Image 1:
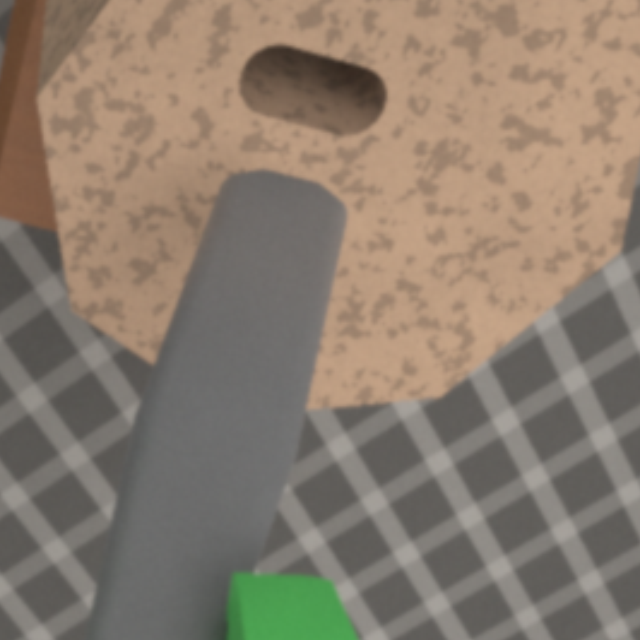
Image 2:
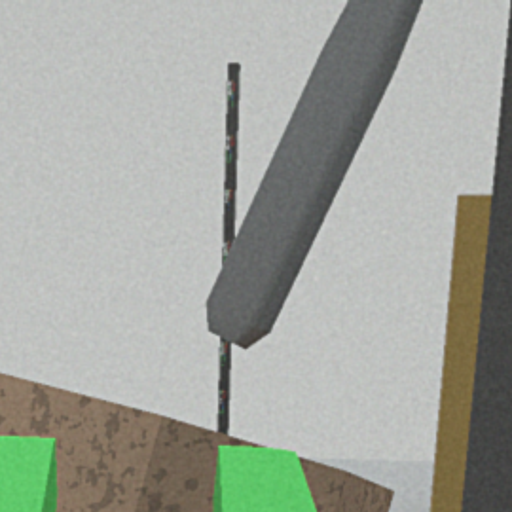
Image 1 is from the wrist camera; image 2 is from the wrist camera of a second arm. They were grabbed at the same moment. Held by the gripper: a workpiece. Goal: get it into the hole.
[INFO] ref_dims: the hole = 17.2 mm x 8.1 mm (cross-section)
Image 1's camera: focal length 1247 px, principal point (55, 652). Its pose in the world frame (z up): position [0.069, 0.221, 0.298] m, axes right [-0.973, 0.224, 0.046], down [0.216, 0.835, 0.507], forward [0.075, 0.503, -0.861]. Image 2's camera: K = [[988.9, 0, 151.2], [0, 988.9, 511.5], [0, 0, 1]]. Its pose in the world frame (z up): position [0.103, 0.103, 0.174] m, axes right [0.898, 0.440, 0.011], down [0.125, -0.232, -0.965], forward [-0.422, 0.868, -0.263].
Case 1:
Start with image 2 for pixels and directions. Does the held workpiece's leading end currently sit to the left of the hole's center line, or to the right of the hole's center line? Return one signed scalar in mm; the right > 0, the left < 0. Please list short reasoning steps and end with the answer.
Leading end at (226, 340), hole at (170, 424)
Gap along the axis ≈ 15.5 mm
Pushed straight in, it lands at (199, 433)
Its miss has a component of 30.4 px to the right
Scale that way ≈ 6.23 px/mm
Offset = 30.4 / 6.23 = 4.9 mm
Answer: 4.9
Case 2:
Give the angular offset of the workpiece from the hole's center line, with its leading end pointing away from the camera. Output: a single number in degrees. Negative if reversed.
10
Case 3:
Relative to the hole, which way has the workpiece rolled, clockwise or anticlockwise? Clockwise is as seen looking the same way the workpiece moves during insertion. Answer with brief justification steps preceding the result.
Across its leading end, its midline runs from (210, 331) to (243, 348)
Matched to the hole, that would run from (212, 332) to (241, 348)
So it's rolled about 7° anticlockwise
Answer: Anticlockwise
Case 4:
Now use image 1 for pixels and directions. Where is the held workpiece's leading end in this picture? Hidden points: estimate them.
(287, 187)
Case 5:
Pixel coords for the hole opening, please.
(313, 91)
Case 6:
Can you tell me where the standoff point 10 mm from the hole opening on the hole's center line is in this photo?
(322, 134)
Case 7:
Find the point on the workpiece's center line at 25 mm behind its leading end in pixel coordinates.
(251, 310)
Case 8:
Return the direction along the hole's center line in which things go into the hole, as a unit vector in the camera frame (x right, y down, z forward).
[0.04, -0.76, 0.65]
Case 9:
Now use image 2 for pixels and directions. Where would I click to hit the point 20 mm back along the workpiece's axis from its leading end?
(282, 221)
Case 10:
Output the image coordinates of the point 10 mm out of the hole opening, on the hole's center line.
(187, 364)
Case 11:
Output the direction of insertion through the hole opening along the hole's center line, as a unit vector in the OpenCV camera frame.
[-0.28, 0.96, 0.05]
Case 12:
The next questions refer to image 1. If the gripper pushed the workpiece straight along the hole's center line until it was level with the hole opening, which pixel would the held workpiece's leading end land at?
(276, 118)
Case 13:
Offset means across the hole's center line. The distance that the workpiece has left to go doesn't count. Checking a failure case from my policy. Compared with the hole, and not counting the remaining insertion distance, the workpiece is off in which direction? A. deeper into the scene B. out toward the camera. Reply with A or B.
A
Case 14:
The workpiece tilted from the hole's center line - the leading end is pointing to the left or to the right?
Right
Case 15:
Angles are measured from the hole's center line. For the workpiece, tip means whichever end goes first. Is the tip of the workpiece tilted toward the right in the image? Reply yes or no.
yes
